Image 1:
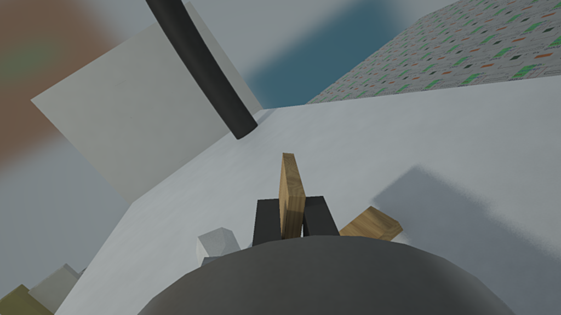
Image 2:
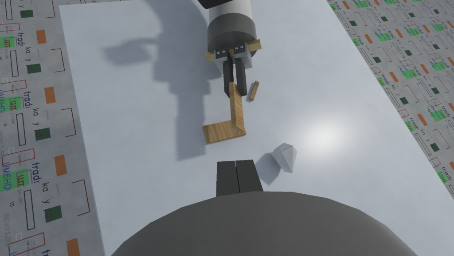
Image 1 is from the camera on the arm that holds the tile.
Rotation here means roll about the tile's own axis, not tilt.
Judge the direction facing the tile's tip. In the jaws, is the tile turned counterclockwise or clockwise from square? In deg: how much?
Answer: Counterclockwise, 8°
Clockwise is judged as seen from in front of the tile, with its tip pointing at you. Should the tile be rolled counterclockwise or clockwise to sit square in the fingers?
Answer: Clockwise
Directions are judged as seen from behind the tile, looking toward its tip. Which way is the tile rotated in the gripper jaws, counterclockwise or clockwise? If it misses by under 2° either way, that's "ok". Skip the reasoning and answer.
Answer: Clockwise
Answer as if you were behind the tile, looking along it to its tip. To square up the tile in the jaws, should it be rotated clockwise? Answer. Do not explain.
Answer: No
